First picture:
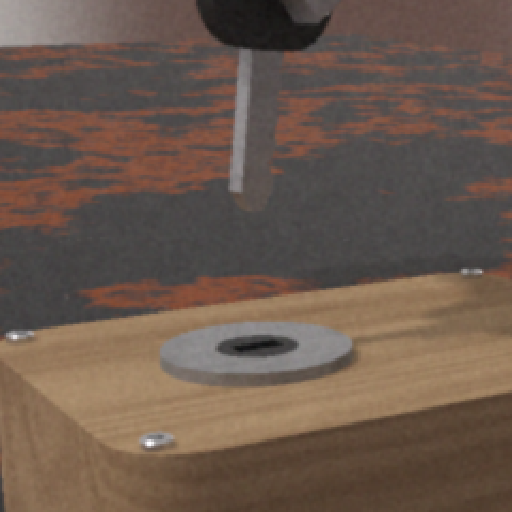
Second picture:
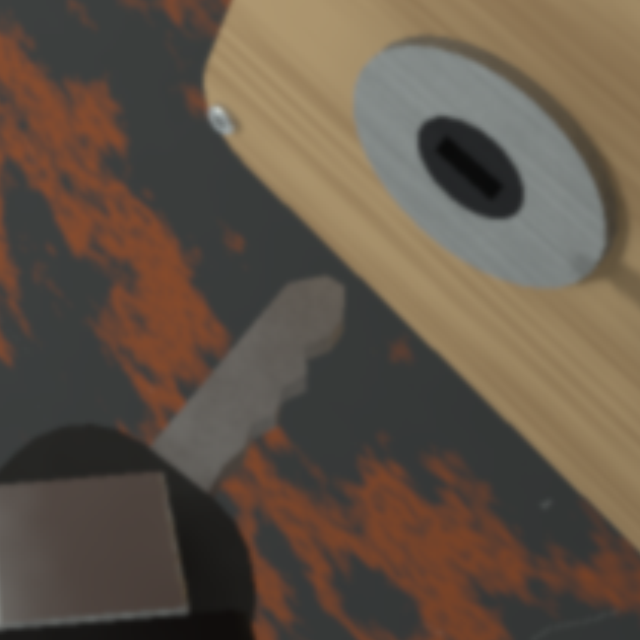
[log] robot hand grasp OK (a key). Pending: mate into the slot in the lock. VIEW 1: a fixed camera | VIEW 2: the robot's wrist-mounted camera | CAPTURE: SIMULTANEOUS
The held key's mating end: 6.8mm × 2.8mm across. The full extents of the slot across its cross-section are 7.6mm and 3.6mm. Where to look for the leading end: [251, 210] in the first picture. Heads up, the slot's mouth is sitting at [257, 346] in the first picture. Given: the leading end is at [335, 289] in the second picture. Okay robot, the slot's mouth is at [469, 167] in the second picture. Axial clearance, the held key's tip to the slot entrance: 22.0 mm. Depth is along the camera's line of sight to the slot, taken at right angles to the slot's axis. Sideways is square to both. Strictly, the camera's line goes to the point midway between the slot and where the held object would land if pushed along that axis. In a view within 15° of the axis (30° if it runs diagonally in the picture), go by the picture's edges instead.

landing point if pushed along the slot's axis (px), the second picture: [468, 165]
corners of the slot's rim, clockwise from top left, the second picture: [446, 134], [505, 186], [491, 201], [434, 150]
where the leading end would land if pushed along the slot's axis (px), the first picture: [255, 345]
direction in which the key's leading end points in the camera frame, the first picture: [-0.12, 0.98, 0.17]

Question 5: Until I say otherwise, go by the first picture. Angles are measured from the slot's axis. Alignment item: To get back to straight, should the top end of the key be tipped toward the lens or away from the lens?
The top end should be tipped 2° toward the lens.

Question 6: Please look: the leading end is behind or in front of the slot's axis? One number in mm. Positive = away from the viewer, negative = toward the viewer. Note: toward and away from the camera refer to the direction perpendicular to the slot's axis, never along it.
0.2
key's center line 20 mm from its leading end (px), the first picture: [260, 81]
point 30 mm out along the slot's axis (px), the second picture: [282, 342]

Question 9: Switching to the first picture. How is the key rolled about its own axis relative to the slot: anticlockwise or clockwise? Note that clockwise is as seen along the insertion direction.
anticlockwise

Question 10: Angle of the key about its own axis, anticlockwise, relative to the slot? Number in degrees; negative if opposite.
17

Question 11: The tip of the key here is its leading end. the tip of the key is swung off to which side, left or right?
left

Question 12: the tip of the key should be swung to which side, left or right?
right
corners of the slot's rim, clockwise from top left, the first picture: [230, 347], [274, 340], [284, 345], [239, 352]
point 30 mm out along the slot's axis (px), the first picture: [251, 159]
